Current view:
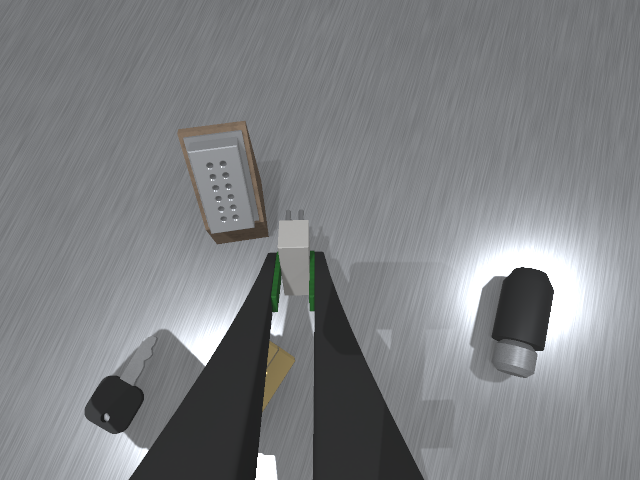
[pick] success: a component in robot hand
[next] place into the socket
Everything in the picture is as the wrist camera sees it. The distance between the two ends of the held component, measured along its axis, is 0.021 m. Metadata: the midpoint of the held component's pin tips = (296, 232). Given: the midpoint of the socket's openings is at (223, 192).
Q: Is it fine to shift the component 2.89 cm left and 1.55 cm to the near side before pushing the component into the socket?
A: Not yet. Swing the component's rear end 7° right and 12° to the near side, pivoting on its leading end. Turn it 2° counterclockwise, as seen from its rear end. Then make that move, and slide it straight in.
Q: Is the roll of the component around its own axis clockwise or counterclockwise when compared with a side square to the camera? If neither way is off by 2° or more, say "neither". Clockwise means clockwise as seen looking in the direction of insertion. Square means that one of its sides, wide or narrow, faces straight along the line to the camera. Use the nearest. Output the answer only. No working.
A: Counterclockwise
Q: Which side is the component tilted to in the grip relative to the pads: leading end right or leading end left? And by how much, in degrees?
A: 0°
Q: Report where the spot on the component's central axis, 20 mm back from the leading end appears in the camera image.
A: (295, 270)
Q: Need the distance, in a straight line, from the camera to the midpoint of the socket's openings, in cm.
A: 18.2 cm
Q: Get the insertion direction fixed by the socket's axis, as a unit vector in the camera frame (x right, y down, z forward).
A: [-0.14, -0.60, 0.79]
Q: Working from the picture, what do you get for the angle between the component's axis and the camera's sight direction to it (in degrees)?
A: 48°
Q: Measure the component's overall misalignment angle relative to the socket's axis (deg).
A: 14°
